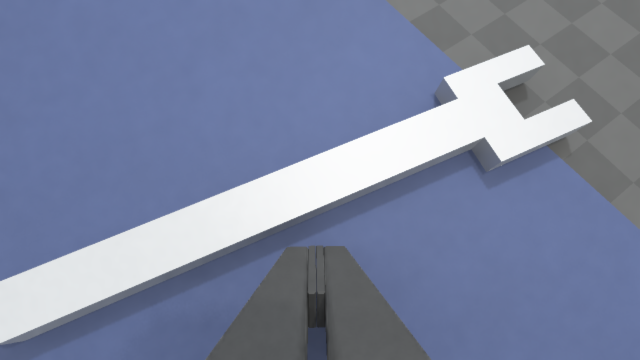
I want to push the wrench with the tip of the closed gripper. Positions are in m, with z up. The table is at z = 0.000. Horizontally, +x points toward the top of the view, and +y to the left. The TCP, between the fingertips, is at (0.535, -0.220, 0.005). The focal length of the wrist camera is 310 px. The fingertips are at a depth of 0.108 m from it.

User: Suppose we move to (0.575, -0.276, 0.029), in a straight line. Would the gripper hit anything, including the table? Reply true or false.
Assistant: false
